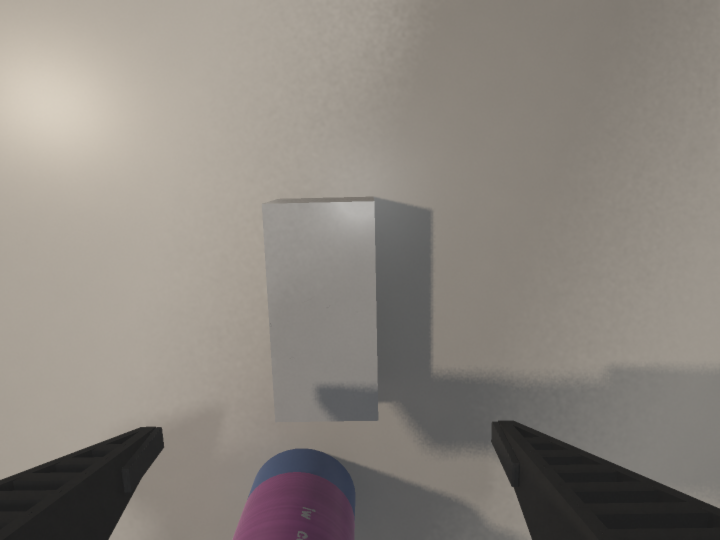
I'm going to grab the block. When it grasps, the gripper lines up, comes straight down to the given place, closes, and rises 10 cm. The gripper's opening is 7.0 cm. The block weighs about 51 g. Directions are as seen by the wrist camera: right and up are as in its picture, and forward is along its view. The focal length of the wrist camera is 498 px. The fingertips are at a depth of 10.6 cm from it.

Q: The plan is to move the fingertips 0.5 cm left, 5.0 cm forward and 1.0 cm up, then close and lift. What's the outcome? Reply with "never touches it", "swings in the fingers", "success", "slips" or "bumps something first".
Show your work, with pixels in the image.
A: Open fingertips: [210, 352] and [432, 347]
Their height above the table: 1.9 cm
Way in: clear.
The fingers overlap it by 0.7 cm from their tips.
Width at the pads: 3.1 cm
Once gripped, the pads press on it head-on.
Weight: about 51 g
Center of mass: [326, 305], 1.3 cm horizontally from the middle of where it's gripped
The pads can hold that.
Answer: success
